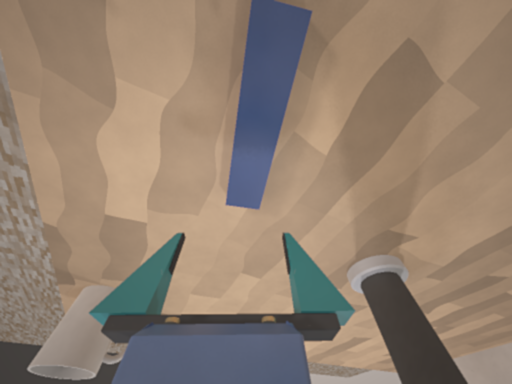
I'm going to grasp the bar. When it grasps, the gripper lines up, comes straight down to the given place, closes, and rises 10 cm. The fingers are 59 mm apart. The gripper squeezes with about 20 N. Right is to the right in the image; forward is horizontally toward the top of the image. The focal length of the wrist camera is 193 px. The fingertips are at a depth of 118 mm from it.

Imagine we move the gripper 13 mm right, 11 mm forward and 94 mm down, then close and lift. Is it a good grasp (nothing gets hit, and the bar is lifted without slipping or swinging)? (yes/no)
yes

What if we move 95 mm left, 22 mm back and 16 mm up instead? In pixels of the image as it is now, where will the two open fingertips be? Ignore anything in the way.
[27, 281] and [126, 280]

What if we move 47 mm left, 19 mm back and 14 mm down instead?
[131, 238] and [213, 238]

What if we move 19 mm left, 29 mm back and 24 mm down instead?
[178, 236] and [252, 236]

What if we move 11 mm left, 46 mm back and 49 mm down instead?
[198, 228] and [260, 228]
